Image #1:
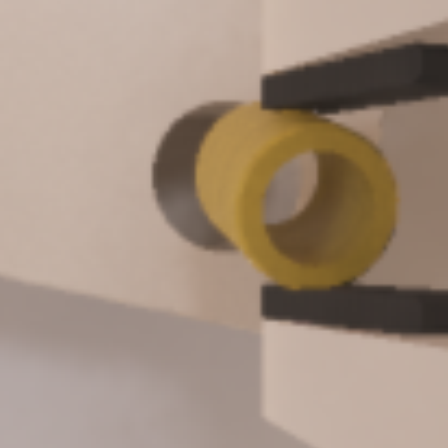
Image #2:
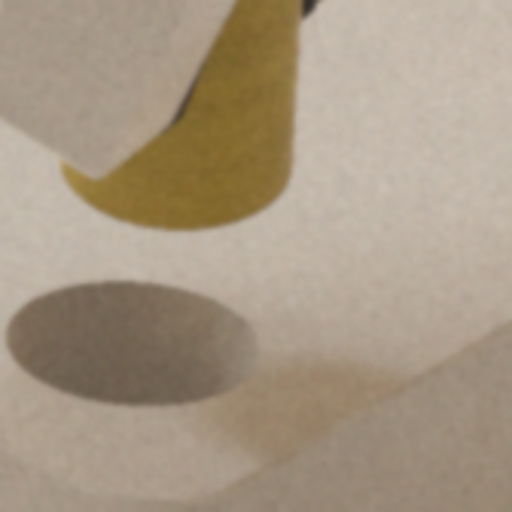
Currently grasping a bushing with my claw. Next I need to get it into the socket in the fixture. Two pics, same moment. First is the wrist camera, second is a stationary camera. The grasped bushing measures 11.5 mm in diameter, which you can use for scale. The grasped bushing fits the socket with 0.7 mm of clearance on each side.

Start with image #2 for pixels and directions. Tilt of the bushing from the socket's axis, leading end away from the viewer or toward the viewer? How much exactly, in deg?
10.6° away
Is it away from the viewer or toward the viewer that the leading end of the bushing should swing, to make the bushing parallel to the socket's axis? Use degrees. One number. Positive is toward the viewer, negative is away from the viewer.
+10.6
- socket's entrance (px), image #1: (228, 176)
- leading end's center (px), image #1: (269, 174)
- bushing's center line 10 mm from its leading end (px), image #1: (299, 195)
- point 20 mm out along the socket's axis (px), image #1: (266, 169)
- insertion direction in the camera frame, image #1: [-0.22, -0.01, 0.98]
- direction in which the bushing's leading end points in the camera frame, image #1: [-0.27, -0.19, 0.94]
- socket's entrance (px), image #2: (133, 341)
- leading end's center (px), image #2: (175, 158)
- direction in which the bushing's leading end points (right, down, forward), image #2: [0.01, 0.85, 0.52]
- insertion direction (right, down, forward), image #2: [-0.03, 0.93, 0.36]
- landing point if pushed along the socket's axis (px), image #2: (163, 351)
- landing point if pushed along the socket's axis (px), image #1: (248, 177)
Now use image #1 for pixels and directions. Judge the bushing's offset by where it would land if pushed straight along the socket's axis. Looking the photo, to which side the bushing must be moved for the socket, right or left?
Left
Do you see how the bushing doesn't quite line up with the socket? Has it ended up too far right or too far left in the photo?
It's ended up too far right.
